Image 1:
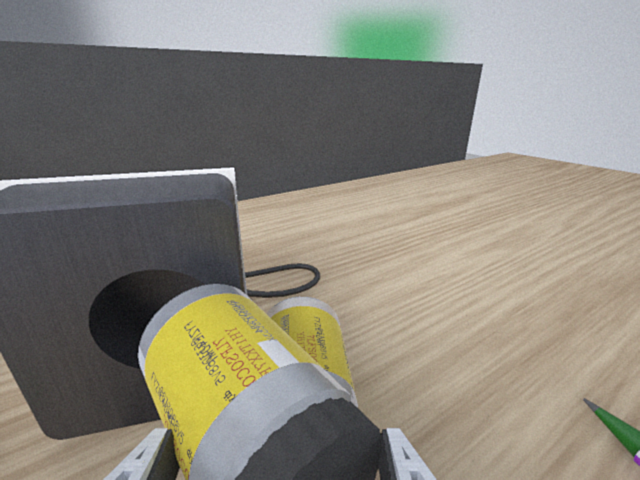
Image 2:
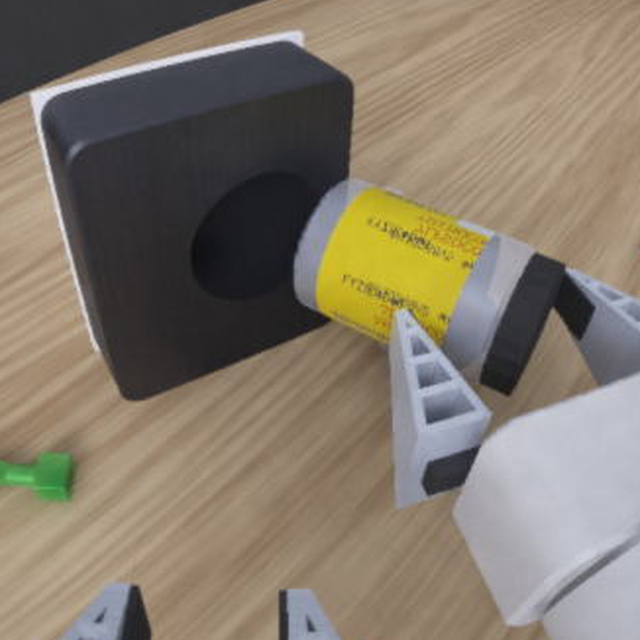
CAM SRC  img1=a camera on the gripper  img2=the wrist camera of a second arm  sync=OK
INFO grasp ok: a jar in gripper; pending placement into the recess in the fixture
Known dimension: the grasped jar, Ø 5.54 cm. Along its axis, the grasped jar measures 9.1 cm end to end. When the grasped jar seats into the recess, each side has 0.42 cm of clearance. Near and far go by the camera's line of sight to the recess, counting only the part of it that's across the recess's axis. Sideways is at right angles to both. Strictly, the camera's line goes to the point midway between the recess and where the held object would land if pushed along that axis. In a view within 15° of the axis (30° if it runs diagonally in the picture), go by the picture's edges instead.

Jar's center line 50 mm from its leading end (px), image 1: [251, 407]
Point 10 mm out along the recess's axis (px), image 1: [156, 336]

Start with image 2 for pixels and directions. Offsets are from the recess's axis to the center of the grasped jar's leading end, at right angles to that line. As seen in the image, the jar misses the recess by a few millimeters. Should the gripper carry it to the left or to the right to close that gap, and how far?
To the left, 20.0 mm
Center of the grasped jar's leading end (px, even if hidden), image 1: [201, 335]
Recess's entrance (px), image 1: [159, 323]

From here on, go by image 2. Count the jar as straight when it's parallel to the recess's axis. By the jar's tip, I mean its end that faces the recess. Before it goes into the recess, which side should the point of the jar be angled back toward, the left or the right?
It should be angled back toward the right.

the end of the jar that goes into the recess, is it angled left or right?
left
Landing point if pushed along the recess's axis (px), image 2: [306, 218]
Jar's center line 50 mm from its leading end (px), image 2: [439, 288]
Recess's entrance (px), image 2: [261, 239]
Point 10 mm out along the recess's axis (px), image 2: [272, 252]
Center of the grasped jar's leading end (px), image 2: [329, 240]
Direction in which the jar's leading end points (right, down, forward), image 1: [-0.62, -0.32, 0.71]
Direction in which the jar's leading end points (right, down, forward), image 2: [-0.81, -0.36, 0.46]
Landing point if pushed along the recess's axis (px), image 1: [203, 312]

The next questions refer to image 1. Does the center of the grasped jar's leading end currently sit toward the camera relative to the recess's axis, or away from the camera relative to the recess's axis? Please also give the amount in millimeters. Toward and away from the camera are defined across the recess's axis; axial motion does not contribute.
Toward, 9.1 mm

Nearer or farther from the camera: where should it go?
farther
